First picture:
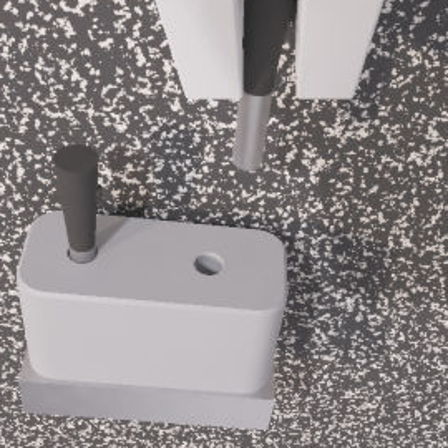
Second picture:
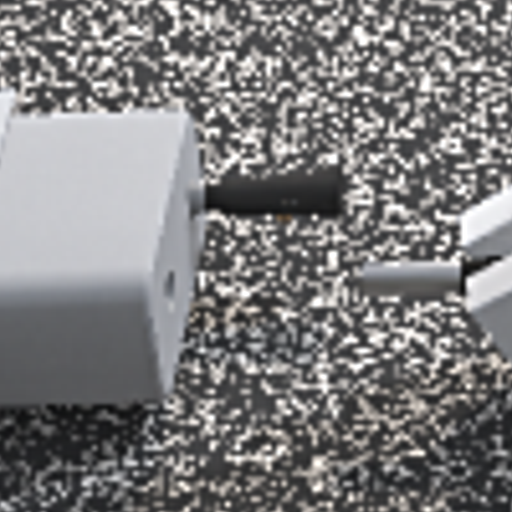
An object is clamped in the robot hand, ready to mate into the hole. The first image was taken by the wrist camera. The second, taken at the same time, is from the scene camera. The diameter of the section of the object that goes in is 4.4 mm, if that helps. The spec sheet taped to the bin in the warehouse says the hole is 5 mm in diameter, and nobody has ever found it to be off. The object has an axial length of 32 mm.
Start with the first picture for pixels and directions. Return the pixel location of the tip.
[246, 161]

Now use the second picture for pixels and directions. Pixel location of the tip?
[363, 280]

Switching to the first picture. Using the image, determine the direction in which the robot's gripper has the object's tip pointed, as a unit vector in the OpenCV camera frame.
[-0.13, 0.65, 0.75]

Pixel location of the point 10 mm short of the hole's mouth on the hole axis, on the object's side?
[213, 222]

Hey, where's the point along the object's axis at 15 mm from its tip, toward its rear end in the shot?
[258, 74]

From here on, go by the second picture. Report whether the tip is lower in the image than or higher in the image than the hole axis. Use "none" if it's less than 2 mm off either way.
none

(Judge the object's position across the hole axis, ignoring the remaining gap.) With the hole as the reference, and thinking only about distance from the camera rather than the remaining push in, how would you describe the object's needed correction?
Further from the camera

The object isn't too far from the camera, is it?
No, it isn't.

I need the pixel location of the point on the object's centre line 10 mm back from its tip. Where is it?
[438, 277]

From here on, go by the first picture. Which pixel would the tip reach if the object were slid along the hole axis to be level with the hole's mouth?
[230, 279]

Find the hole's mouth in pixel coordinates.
[208, 263]

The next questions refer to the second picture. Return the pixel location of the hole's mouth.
[171, 290]

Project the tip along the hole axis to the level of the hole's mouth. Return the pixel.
[163, 287]
